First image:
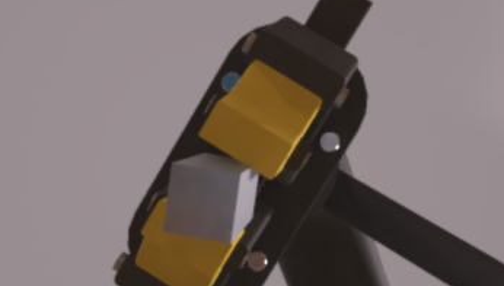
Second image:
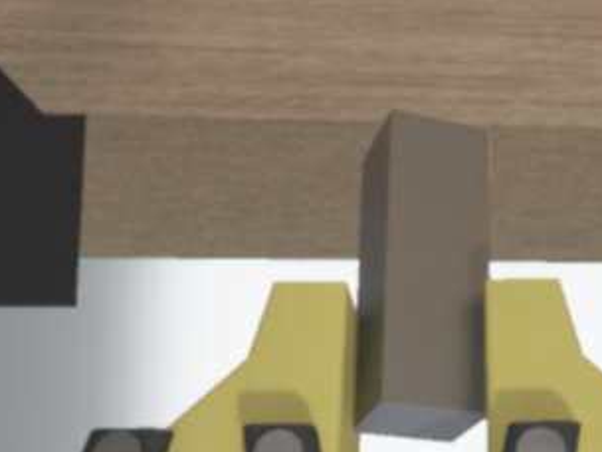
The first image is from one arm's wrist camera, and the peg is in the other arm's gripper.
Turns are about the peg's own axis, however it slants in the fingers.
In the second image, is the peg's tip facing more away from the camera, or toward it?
Away
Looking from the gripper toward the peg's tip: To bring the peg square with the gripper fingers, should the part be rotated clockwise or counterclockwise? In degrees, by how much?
Counterclockwise, 23 degrees
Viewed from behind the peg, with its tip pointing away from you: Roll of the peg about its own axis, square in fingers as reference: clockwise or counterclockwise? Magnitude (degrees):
Clockwise, 23 degrees
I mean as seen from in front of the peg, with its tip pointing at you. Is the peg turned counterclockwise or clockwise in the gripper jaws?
Counterclockwise
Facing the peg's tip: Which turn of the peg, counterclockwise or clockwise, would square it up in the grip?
Clockwise
